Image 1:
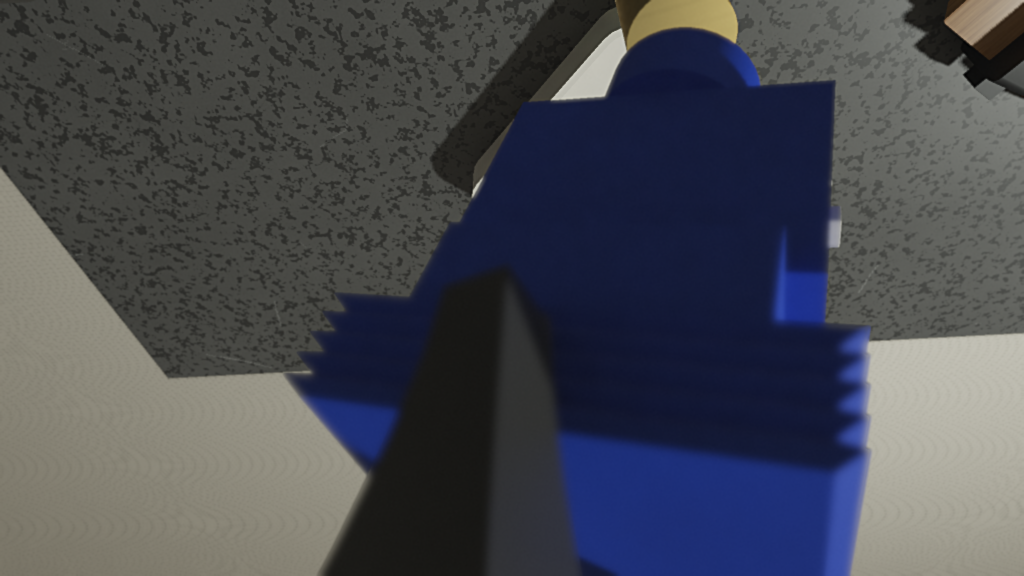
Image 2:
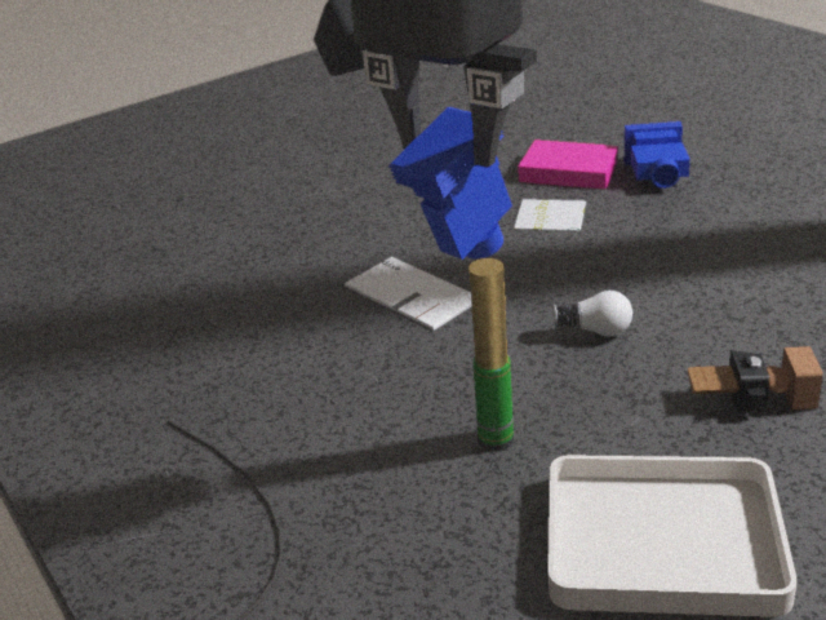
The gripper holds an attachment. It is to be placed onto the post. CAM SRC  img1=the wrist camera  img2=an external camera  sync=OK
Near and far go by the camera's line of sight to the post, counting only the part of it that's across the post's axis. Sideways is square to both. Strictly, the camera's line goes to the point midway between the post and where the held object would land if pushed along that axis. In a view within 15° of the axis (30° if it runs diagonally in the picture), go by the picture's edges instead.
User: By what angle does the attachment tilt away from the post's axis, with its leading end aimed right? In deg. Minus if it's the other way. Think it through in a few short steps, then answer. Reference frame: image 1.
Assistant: Leading end at (683, 94)
50 mm back along its center line: (610, 355)
If it were straight, that would be at (767, 360)
The difference has a component of 146.7 px left
At about 9.7 px/mm, that's 146.7 / 9.7 = 15.1 mm
Its tail end leans asin(15.1 / 50) = 18° that way, so its leading end points right
Final answer: 18
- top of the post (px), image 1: (681, 40)
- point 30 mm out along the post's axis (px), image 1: (719, 147)
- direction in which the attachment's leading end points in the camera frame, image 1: [0.31, -0.73, 0.60]
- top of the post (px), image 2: (486, 267)
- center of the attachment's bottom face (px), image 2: (482, 244)
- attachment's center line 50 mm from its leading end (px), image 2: (453, 170)
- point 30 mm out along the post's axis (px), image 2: (483, 216)
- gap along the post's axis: 15.0 mm
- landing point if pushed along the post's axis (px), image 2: (484, 269)
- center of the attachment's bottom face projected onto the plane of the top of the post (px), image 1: (668, 46)
